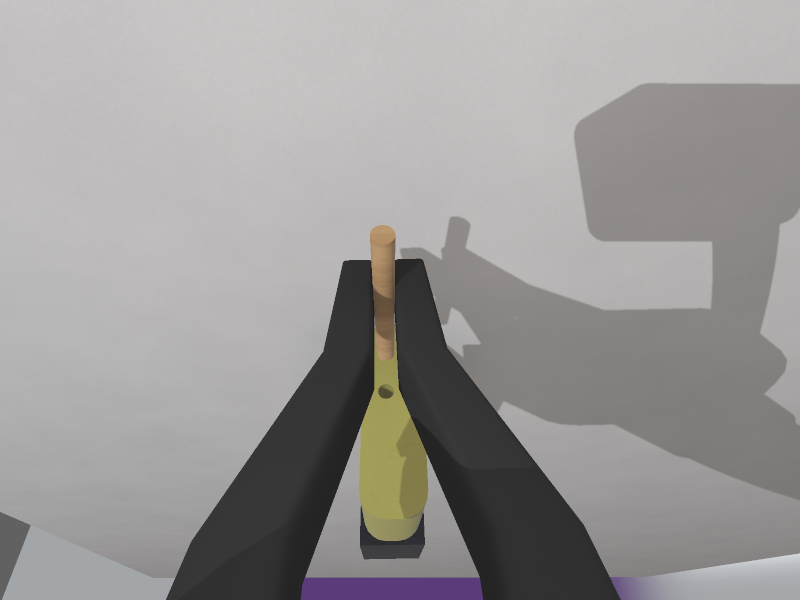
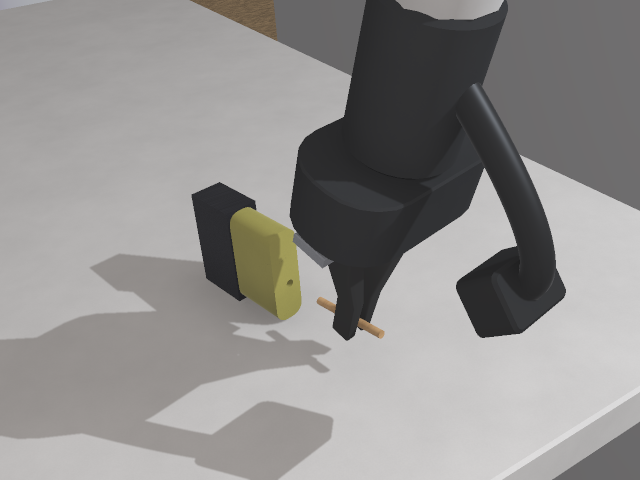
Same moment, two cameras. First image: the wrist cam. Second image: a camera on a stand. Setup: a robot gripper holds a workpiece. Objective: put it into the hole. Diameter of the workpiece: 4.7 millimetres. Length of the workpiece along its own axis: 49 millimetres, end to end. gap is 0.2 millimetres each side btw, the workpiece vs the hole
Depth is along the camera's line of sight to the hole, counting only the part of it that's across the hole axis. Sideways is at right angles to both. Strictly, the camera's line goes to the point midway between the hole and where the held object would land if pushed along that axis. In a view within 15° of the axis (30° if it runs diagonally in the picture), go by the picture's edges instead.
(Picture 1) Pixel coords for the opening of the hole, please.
(386, 391)
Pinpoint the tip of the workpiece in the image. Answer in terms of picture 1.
(385, 353)
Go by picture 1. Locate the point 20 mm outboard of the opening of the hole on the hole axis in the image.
(386, 362)
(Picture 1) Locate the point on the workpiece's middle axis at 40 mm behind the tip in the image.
(383, 263)
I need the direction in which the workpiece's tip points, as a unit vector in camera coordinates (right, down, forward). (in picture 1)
[-0.01, 0.53, 0.85]
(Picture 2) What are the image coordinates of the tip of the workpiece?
(319, 300)
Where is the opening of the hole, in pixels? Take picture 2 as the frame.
(289, 283)
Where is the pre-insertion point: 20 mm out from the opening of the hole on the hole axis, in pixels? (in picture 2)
(311, 296)
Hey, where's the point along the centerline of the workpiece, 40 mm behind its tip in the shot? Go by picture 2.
(369, 328)
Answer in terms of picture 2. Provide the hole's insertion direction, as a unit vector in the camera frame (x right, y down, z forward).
[-0.68, -0.36, 0.64]
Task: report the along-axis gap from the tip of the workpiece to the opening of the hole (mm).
27 mm
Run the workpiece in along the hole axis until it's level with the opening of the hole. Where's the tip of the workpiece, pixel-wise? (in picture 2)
(289, 282)
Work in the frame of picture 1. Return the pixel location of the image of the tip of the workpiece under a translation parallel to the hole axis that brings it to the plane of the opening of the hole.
(385, 393)
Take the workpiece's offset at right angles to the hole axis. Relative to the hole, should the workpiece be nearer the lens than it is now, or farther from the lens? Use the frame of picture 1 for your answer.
Farther
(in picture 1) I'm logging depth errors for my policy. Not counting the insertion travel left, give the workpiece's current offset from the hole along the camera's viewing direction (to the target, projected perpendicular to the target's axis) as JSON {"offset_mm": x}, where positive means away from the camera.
{"offset_mm": -1}
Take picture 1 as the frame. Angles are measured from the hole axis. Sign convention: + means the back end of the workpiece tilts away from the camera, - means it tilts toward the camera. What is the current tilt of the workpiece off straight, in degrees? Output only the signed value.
-2
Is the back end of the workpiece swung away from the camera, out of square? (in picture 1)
No
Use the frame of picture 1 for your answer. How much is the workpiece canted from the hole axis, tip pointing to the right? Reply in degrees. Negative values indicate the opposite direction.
+1
